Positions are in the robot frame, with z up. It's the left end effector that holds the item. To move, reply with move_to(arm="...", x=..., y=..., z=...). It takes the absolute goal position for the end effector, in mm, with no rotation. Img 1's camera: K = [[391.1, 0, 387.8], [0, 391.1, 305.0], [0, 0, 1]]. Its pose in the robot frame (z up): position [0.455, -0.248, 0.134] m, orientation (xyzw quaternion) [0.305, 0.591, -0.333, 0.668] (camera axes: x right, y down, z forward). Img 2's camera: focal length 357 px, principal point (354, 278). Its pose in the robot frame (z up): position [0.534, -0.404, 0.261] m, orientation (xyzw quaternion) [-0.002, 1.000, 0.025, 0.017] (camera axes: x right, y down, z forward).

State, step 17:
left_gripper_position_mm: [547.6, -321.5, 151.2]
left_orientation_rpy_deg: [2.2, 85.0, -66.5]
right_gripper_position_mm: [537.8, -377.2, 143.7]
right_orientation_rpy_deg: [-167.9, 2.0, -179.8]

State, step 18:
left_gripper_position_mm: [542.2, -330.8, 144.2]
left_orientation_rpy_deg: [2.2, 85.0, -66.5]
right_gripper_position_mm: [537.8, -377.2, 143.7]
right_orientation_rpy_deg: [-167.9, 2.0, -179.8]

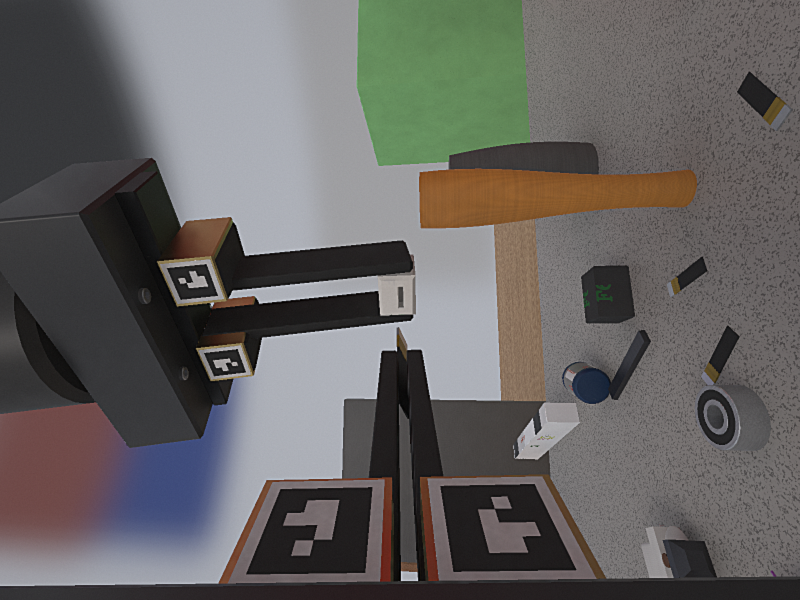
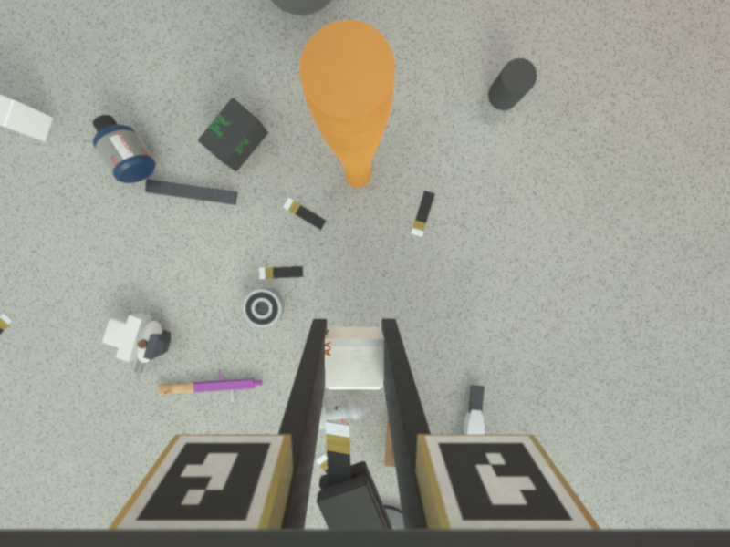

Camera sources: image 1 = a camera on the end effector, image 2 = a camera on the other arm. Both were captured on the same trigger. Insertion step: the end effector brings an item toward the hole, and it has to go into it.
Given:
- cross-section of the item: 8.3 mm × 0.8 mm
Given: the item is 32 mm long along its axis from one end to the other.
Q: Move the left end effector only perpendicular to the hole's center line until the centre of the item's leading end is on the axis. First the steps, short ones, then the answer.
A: Now at [542.2, -330.8, 144.2]
Move by [-5.6, 0.0, -0.3]
x: 542.2 - 5.6 = 536.6
y: -330.8 + 0.0 = -330.8
z: 144.2 - 0.3 = 143.9
Answer: move_to(arm="left", x=536.6, y=-330.8, z=143.9)
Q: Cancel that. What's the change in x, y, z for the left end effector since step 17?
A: [-5.4, -9.3, -7.0]
